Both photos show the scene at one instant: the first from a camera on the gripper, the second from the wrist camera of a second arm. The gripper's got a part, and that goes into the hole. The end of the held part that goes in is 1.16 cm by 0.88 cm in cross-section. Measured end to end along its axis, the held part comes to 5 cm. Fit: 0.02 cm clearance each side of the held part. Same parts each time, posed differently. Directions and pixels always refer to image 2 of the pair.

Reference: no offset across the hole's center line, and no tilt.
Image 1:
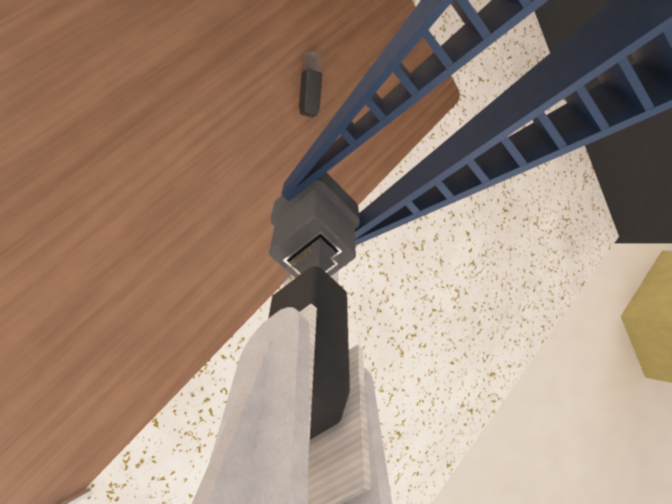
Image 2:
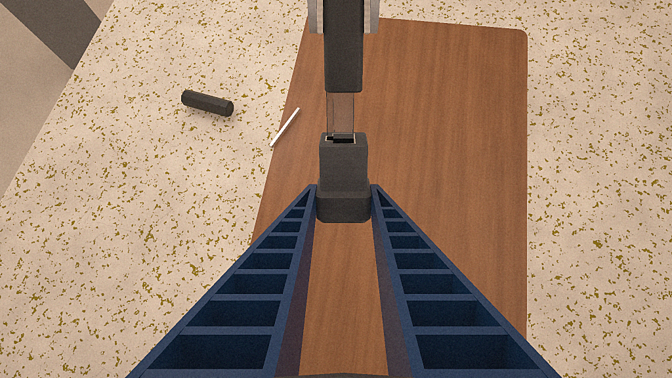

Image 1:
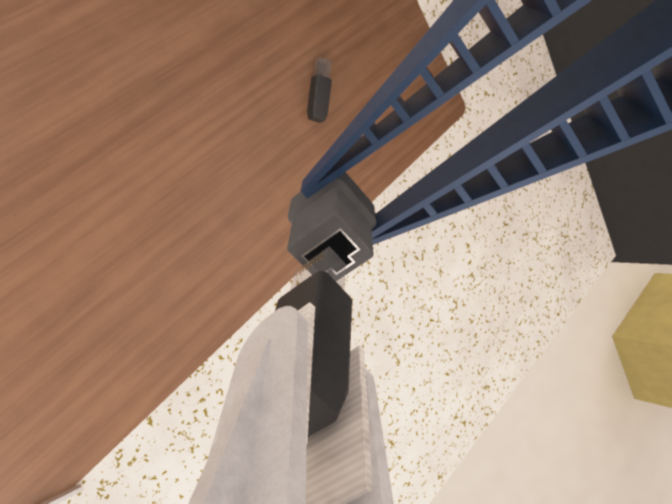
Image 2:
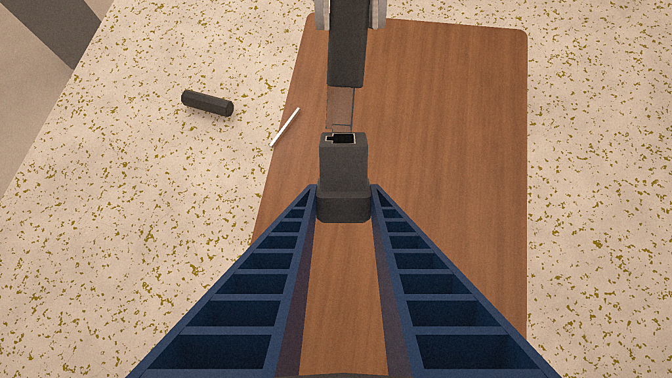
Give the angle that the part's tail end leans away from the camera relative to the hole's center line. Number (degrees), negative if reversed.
0
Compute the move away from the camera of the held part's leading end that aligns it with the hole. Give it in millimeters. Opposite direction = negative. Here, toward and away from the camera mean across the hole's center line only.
-4
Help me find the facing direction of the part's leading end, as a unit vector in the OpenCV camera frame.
[-0.06, 0.91, 0.41]

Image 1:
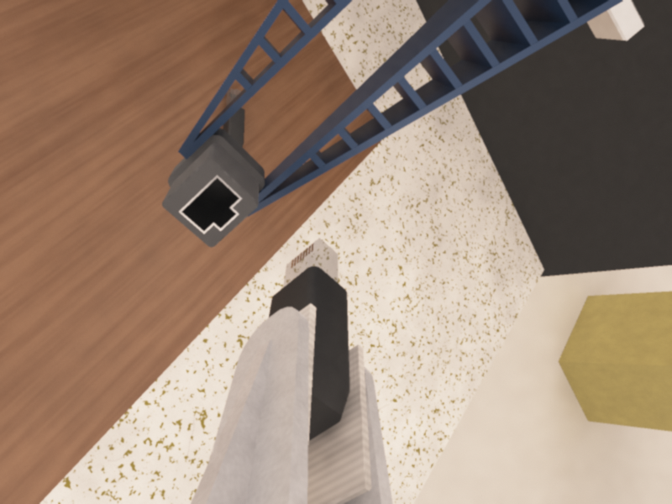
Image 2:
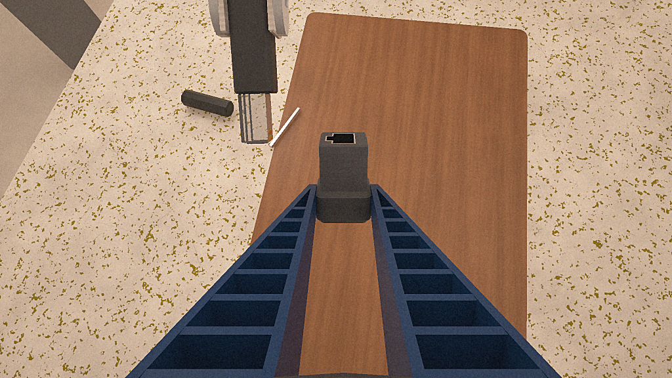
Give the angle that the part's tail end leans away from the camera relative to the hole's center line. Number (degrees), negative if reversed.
10
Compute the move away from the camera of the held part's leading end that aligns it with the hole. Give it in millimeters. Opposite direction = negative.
5
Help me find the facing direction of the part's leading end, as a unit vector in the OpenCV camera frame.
[0.02, 0.97, 0.23]

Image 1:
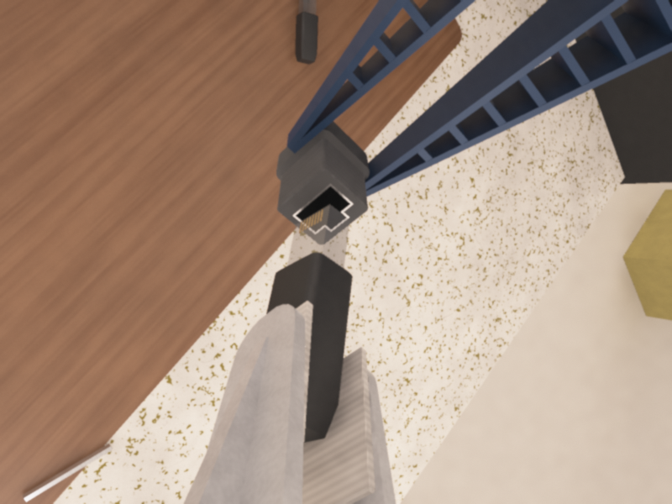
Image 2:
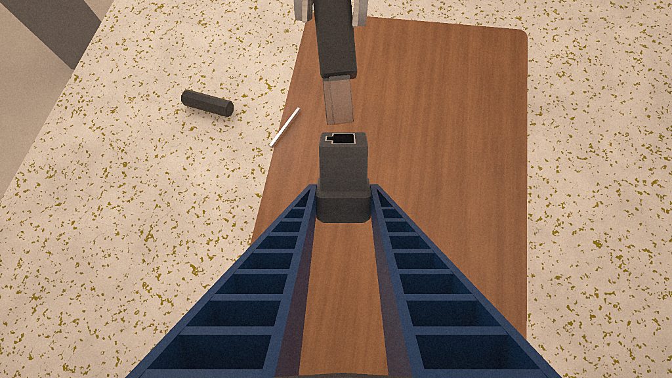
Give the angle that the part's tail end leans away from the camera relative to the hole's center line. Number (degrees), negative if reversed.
16
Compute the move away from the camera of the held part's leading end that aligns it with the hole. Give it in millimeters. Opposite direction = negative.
0
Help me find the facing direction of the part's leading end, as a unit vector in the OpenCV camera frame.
[0.09, 0.99, 0.14]

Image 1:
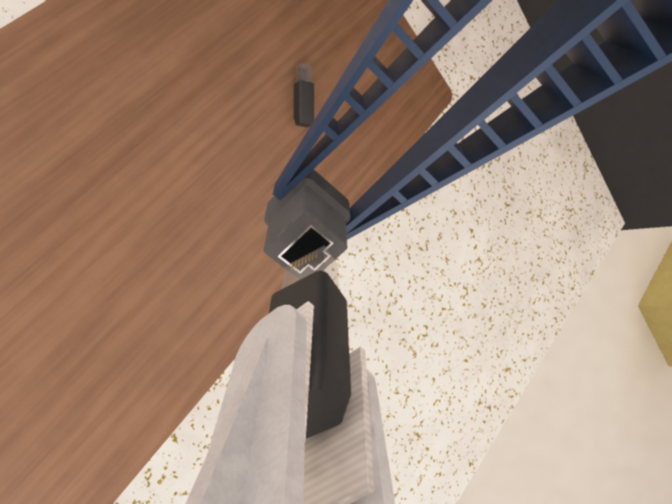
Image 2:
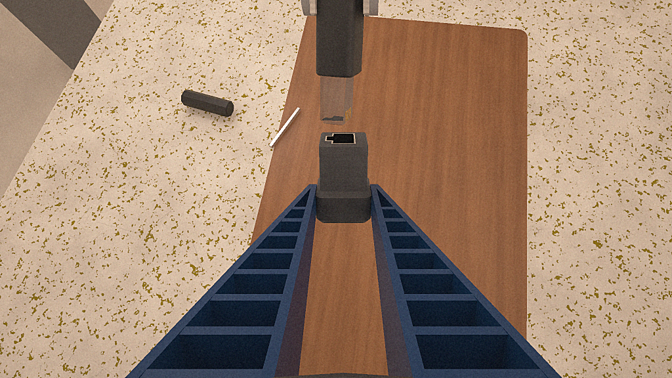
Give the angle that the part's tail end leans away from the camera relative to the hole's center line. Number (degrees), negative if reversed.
-1
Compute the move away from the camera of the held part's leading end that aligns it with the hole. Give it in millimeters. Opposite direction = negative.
1
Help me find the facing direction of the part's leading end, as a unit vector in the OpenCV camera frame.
[-0.03, 0.91, 0.42]
